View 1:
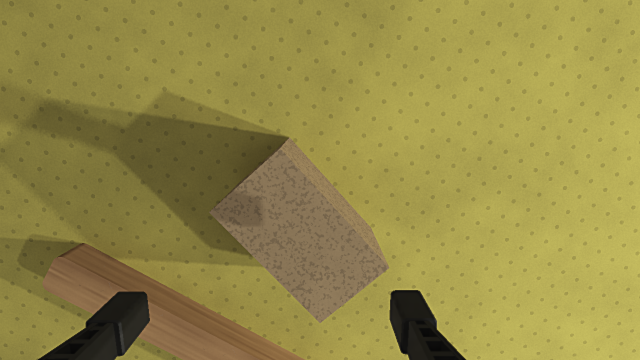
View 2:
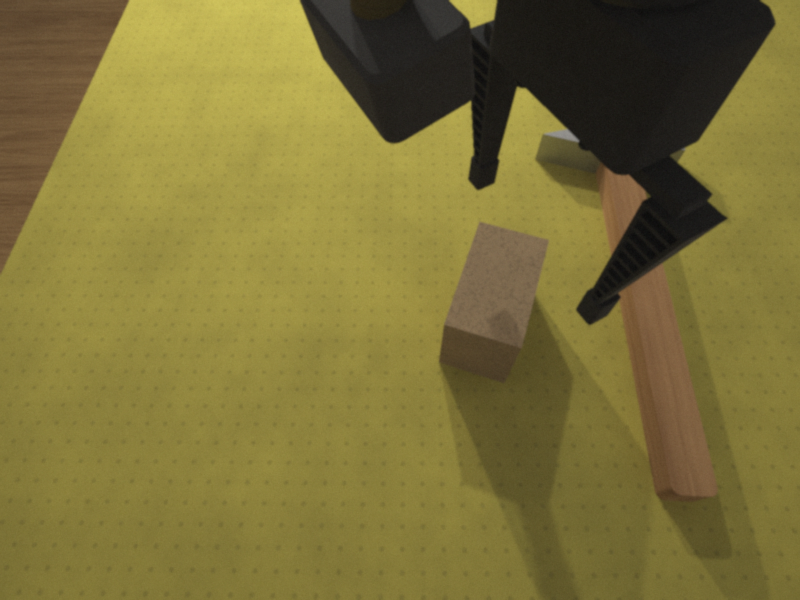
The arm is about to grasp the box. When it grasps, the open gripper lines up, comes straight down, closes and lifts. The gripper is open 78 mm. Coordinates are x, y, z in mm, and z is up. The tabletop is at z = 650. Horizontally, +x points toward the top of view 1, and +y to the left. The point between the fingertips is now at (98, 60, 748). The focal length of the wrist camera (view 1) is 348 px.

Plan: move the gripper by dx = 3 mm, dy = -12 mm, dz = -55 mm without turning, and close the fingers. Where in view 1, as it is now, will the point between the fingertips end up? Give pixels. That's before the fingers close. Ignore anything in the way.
(309, 236)

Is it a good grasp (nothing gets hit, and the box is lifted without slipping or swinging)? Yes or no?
Yes

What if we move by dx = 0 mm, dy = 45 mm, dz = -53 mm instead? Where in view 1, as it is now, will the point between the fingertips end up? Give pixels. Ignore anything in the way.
(188, 243)

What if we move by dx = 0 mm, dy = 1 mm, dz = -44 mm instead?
(280, 251)
